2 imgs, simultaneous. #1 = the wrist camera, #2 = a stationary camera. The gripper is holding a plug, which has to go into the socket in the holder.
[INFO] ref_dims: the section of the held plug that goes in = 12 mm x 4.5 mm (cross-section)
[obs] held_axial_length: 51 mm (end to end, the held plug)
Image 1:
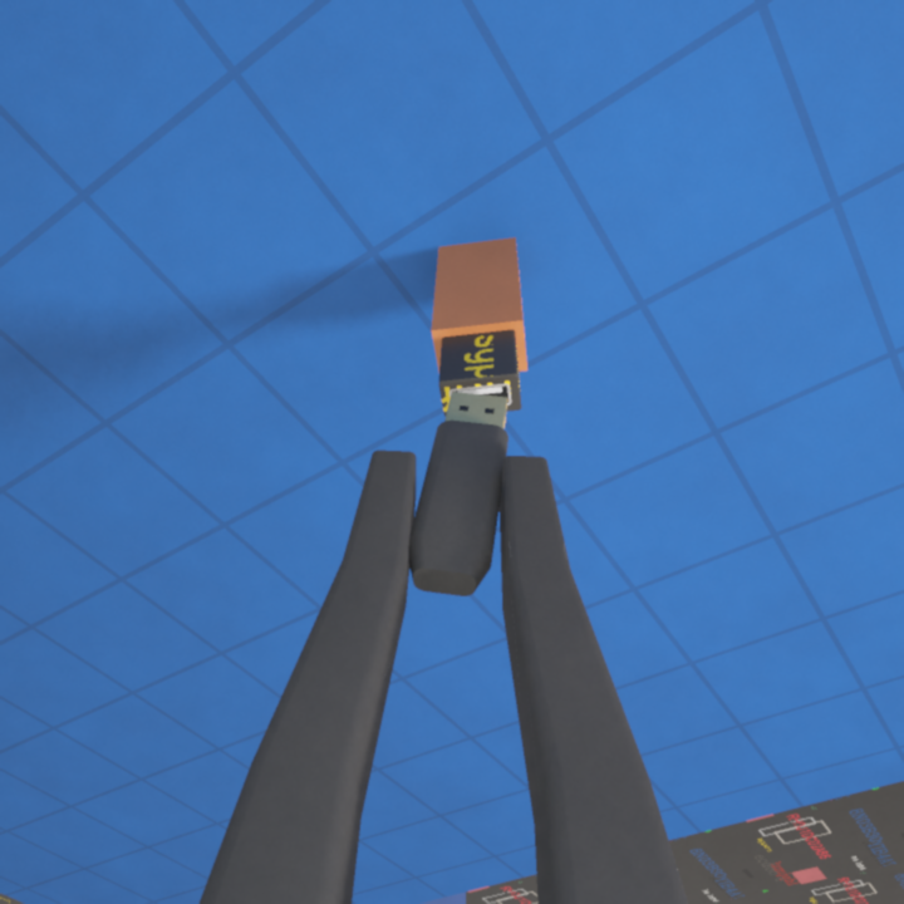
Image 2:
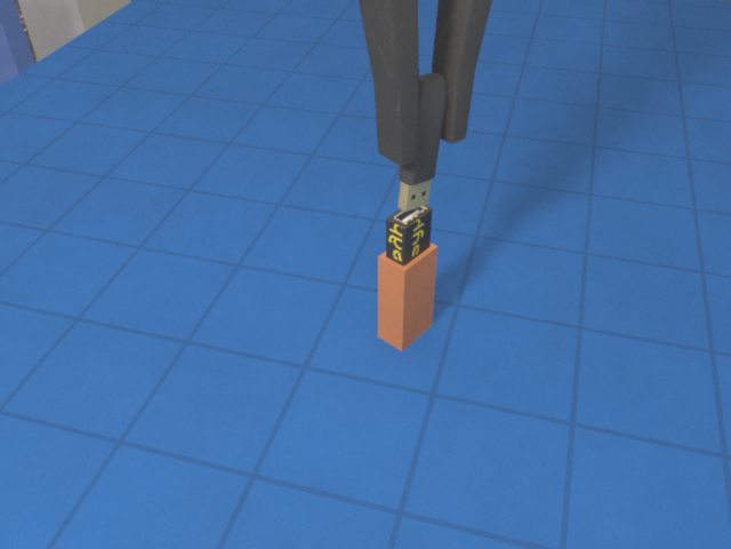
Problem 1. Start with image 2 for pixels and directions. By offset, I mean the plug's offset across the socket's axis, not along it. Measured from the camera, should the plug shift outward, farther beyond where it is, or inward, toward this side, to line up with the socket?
Outward
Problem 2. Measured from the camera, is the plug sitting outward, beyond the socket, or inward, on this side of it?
Inward
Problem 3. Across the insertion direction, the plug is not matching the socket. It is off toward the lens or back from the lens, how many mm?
Toward the lens, 0.9 mm.
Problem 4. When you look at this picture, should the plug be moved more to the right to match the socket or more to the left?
left
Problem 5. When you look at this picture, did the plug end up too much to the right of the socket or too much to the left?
right
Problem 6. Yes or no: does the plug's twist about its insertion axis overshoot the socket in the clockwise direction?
Yes
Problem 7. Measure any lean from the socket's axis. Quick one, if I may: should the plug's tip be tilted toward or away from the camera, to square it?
Away
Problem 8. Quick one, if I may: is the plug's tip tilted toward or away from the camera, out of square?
Toward
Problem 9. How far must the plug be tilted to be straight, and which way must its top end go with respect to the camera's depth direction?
5 degrees, top end toward the camera
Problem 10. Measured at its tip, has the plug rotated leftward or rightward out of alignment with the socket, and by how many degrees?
Leftward, 5°
